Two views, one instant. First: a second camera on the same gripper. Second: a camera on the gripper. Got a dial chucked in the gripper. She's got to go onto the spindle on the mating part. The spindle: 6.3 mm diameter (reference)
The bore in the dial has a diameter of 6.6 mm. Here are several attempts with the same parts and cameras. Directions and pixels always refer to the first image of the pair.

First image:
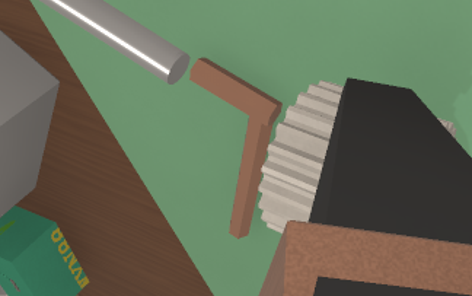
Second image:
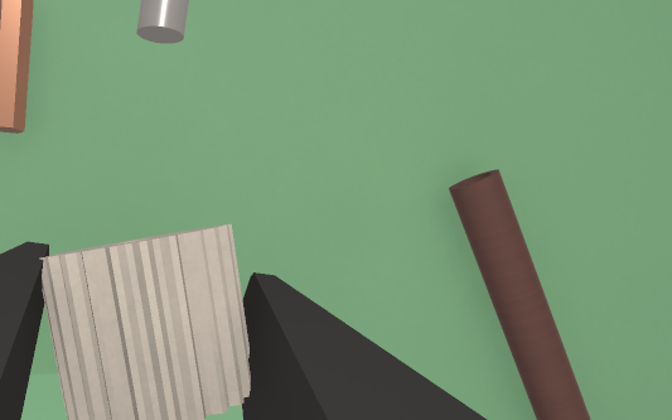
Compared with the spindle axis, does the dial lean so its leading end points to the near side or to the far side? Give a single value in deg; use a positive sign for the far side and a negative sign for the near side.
+14
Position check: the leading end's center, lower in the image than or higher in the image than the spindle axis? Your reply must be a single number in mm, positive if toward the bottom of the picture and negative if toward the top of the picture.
+1
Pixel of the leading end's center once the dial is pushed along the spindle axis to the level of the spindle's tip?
(173, 73)

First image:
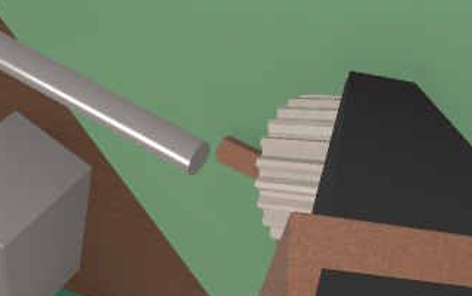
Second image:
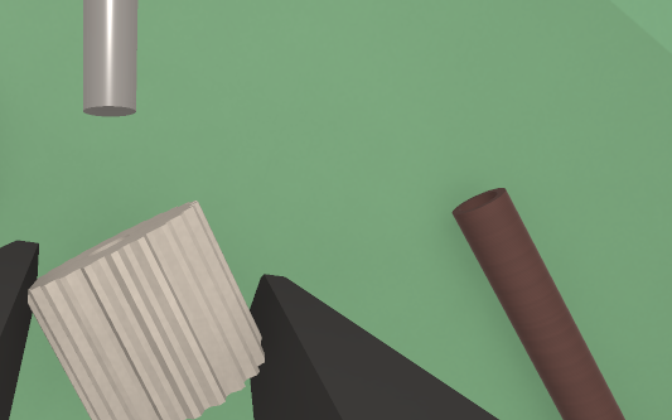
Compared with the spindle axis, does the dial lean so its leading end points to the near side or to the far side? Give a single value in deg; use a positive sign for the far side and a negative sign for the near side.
+22
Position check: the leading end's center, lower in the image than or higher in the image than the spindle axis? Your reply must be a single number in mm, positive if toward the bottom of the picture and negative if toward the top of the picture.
-6
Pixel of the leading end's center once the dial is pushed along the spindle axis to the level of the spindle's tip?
(225, 131)

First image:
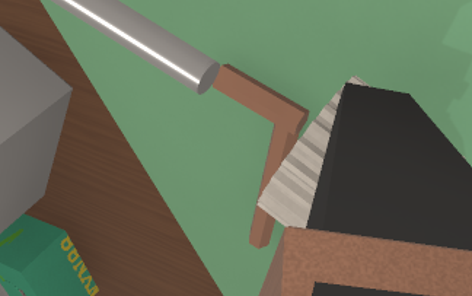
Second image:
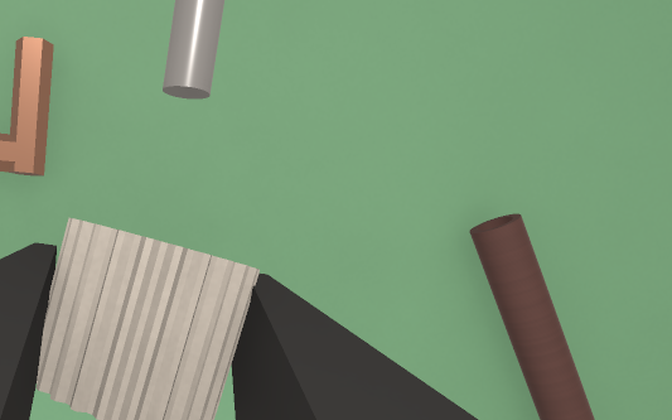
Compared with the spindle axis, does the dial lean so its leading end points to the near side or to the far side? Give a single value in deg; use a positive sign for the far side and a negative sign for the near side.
-5
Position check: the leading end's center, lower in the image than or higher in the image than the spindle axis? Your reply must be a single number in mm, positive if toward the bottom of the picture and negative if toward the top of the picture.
0
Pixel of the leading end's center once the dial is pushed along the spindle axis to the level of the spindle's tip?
(208, 78)

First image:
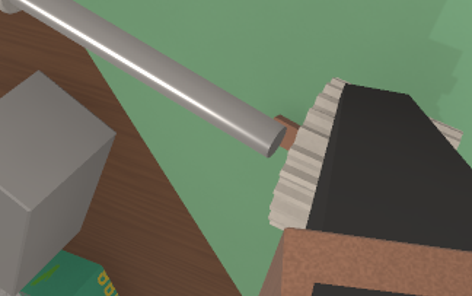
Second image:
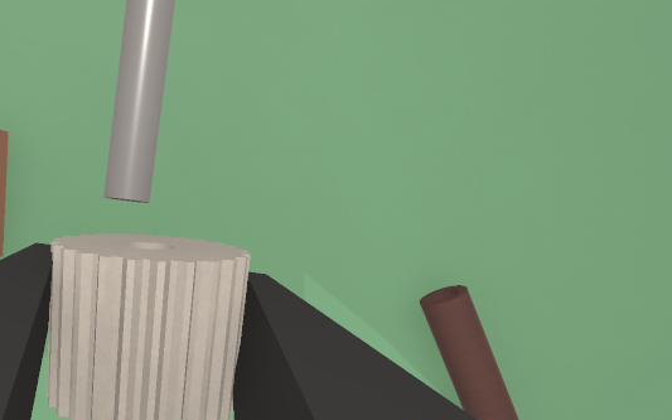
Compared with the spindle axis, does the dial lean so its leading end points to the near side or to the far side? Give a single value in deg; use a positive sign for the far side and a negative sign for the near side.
0
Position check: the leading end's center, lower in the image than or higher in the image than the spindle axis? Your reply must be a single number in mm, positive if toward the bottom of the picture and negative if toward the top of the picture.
-1
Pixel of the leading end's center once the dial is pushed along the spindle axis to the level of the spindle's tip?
(275, 134)

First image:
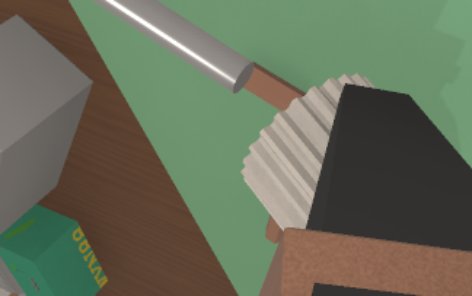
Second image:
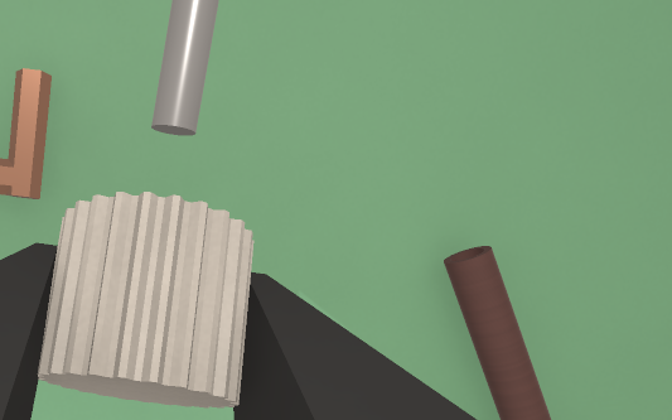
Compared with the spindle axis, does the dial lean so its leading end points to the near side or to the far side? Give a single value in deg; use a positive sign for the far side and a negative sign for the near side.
+14
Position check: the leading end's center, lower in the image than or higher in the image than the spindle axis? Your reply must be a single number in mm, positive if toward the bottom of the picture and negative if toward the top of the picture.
+2
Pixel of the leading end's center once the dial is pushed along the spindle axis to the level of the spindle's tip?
(236, 85)

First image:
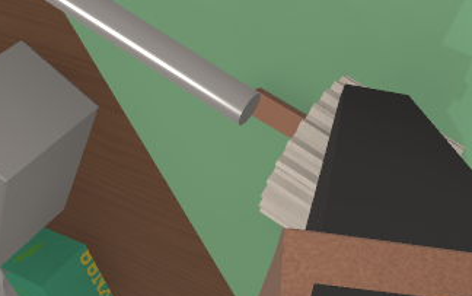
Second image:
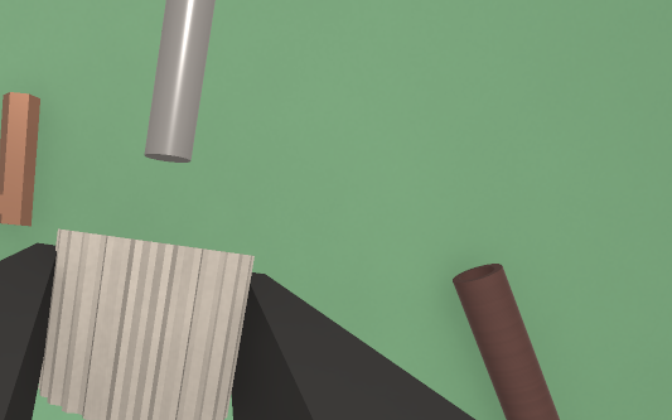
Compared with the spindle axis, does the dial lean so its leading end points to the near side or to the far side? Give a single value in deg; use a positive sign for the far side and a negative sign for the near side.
0
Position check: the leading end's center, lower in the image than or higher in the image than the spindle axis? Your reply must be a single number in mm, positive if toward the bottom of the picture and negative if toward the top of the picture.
0
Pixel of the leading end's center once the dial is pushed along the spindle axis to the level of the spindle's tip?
(249, 109)
